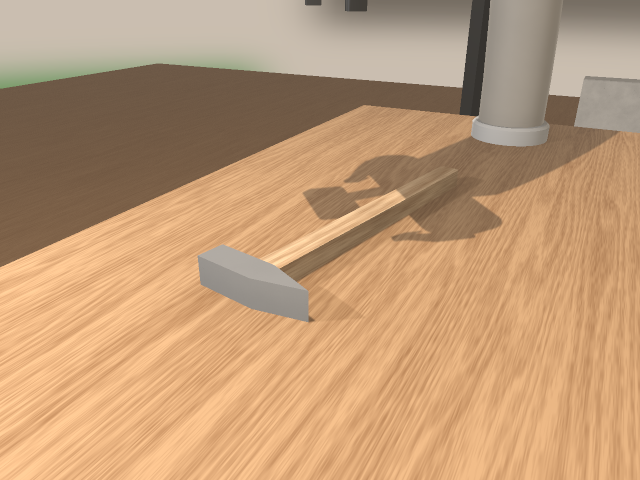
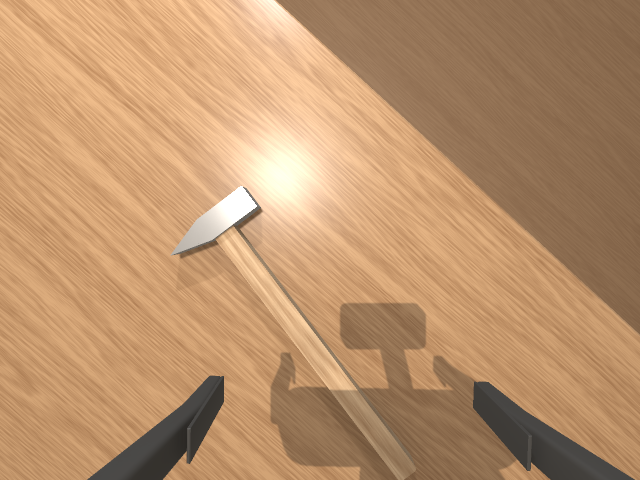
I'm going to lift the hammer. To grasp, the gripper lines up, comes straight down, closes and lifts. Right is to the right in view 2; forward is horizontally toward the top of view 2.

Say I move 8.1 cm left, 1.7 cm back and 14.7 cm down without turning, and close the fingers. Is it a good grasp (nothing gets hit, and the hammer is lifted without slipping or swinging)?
No

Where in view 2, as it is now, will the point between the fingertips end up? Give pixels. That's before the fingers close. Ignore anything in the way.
(237, 332)

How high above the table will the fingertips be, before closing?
0.7 cm

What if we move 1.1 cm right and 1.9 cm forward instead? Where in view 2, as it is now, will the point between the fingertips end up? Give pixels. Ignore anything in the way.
(374, 347)

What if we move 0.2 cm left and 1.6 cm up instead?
(346, 410)

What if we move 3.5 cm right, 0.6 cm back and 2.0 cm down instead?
(417, 384)

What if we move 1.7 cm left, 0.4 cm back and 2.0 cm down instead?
(309, 380)

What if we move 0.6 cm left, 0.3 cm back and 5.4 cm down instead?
(330, 354)

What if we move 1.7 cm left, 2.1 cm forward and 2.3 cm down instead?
(310, 328)

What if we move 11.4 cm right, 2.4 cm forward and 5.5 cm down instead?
(538, 307)

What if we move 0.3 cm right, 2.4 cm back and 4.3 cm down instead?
(348, 399)
